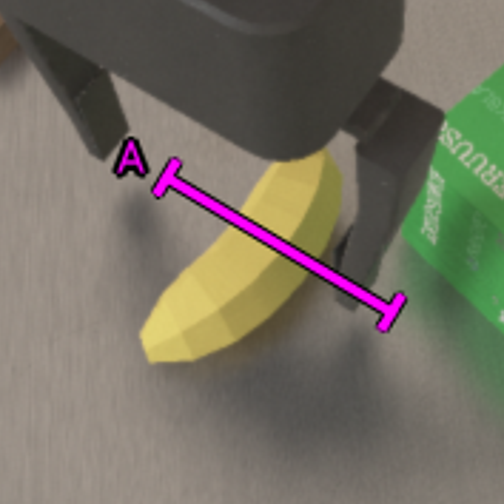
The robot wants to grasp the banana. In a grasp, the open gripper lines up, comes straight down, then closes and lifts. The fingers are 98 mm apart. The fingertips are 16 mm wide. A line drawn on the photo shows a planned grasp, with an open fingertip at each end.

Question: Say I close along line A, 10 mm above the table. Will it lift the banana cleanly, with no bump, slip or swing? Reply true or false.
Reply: true
